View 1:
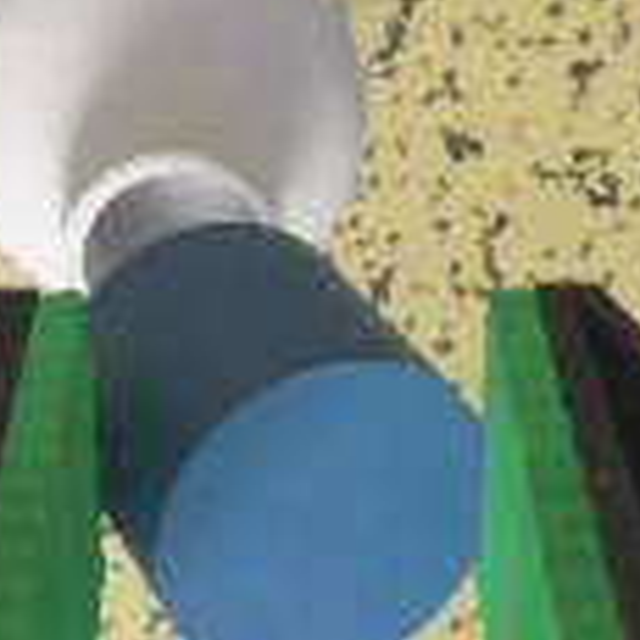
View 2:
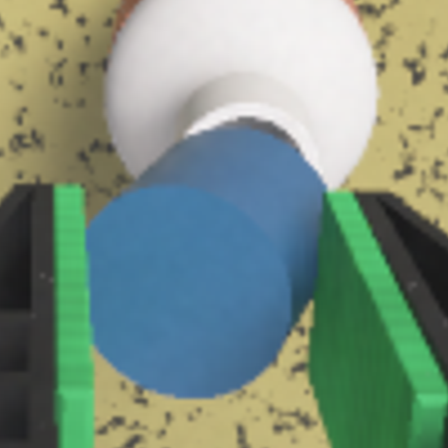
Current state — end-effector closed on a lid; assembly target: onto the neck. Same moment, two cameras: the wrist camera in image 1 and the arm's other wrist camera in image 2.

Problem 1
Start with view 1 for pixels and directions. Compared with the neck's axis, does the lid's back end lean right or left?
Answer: Right
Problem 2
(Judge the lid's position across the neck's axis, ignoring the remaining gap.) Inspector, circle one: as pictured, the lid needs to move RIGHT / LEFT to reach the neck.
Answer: Left
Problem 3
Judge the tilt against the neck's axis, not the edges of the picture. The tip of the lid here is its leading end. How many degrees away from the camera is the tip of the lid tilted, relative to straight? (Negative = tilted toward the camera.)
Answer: -2°
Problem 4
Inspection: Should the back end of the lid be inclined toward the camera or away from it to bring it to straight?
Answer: The back end should be inclined 2° toward the camera.
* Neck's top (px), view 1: (175, 262)
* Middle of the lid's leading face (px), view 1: (208, 372)
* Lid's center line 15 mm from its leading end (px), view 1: (315, 508)
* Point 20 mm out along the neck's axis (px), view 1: (192, 421)
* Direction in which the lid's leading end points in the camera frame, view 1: [-0.37, -0.51, 0.78]
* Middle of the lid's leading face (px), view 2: (237, 224)
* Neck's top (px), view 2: (246, 173)
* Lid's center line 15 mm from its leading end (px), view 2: (186, 285)
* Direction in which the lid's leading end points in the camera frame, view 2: [0.37, -0.34, 0.86]
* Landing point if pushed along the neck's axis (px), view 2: (233, 170)
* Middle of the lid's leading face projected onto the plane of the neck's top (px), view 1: (195, 265)
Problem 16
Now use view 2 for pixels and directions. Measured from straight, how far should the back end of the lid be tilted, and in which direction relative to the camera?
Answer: 3°, away from the camera
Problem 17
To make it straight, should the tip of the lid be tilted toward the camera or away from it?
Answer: The tip should be tilted 3° toward the camera.
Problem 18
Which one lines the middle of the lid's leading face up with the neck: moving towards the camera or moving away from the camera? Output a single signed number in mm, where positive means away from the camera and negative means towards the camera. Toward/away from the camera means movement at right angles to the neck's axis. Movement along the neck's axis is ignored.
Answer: 0.4
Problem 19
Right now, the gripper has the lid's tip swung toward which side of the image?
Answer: Right
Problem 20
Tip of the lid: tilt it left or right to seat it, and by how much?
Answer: Left by 16°
